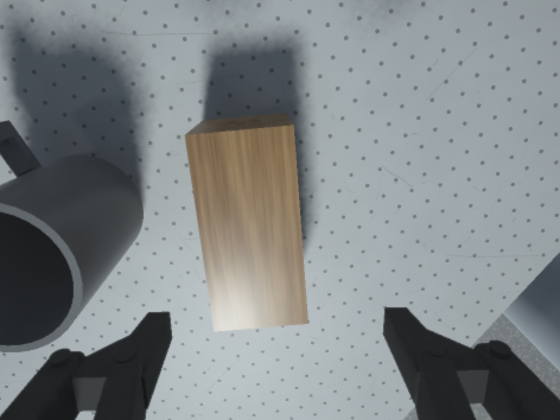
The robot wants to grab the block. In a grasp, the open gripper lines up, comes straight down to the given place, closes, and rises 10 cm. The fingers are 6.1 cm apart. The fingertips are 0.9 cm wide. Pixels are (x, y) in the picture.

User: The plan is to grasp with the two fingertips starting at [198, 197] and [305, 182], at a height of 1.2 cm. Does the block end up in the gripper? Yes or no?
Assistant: Yes
